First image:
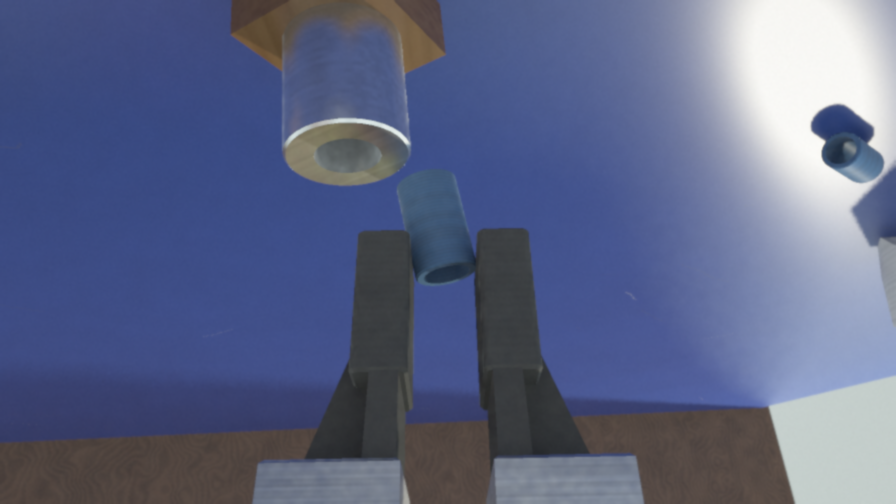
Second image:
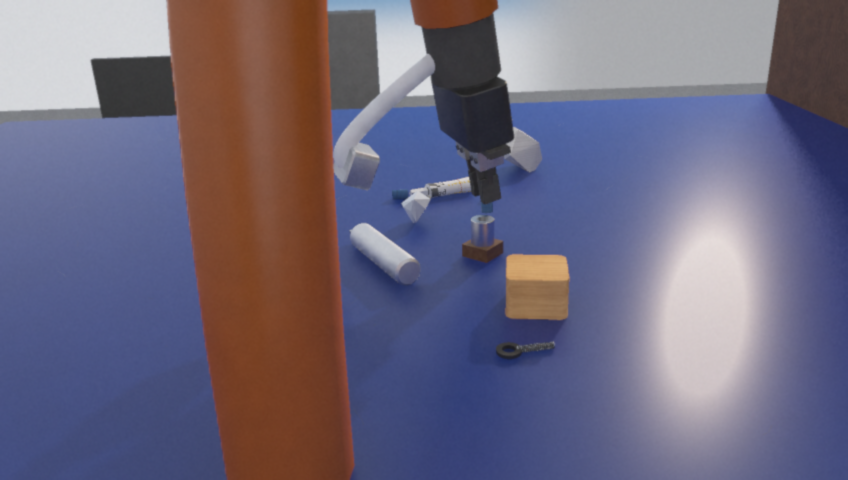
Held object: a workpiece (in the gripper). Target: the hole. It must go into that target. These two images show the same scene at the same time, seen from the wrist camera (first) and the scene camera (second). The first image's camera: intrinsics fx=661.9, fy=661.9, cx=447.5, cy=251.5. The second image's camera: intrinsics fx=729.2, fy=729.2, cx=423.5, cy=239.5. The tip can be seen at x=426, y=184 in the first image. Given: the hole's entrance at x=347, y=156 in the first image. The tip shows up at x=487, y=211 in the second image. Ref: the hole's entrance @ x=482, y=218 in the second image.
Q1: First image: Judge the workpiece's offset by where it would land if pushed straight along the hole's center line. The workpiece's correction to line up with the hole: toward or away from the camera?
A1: Toward
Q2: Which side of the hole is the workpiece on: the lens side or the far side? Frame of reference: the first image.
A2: the far side
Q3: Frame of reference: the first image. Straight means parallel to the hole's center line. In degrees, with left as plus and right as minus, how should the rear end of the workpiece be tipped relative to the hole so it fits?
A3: +7°
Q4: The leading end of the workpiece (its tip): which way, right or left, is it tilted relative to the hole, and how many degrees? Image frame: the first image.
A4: Left, 7°
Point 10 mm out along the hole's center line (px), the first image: x=350, y=214
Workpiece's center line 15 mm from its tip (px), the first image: x=444, y=265
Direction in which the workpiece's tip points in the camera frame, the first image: [-0.21, -0.91, 0.36]
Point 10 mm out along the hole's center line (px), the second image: x=482, y=207
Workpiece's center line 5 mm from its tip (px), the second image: x=486, y=206
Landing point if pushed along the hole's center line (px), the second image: x=487, y=212
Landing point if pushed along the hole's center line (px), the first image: x=425, y=180
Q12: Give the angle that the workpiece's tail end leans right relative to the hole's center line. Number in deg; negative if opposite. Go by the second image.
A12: -3
